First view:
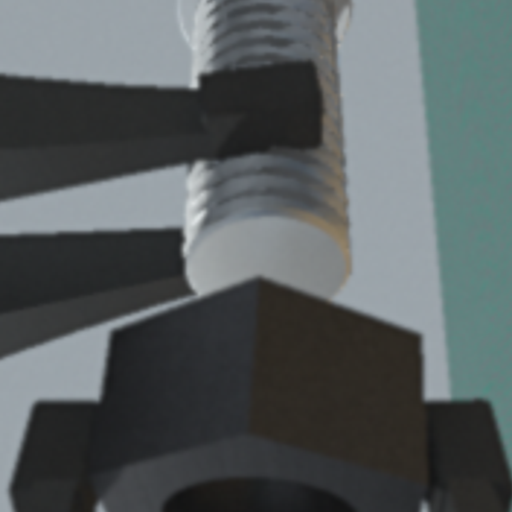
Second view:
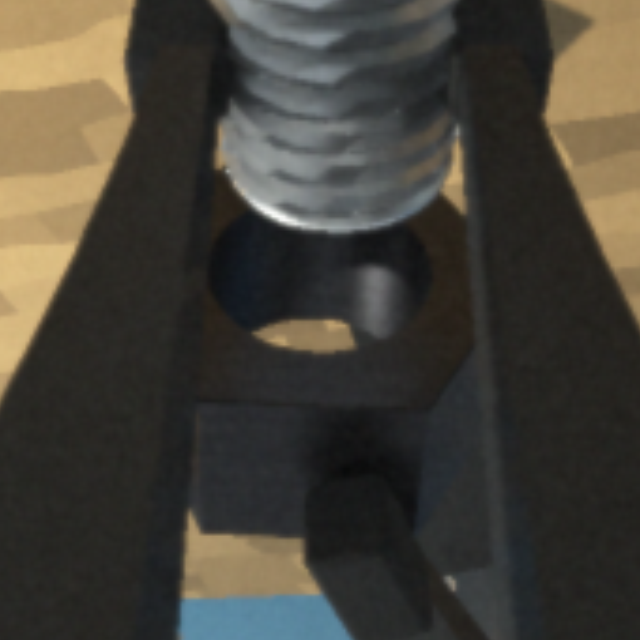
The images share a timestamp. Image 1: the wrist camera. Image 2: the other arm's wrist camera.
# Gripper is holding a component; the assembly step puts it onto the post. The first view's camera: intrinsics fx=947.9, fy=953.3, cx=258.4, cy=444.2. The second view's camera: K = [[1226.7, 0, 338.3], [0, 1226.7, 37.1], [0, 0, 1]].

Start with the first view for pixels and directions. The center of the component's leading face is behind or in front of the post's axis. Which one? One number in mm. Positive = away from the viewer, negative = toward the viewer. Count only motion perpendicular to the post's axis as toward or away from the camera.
+2
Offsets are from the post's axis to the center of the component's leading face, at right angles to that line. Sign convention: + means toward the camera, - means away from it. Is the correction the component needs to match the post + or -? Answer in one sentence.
The correction is +.
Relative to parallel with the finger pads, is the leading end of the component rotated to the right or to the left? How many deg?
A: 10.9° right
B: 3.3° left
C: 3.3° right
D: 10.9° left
C
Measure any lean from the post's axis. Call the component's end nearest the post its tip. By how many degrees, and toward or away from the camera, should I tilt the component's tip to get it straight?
2.6 degrees, away from the camera.
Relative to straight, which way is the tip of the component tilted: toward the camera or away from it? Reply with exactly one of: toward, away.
toward
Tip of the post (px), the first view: [268, 272]
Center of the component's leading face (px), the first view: [269, 377]
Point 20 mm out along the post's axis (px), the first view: [269, 393]
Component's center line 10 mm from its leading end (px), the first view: [265, 445]
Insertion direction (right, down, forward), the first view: [-0.01, -0.86, 0.50]
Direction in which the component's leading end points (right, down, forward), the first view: [0.06, -0.88, 0.46]
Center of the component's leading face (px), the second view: [320, 266]
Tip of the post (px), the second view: [339, 154]
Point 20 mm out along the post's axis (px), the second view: [339, 289]
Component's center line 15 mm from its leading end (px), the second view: [315, 363]
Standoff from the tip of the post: 16 mm
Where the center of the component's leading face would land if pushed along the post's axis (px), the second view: [318, 154]
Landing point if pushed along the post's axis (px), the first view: [268, 282]
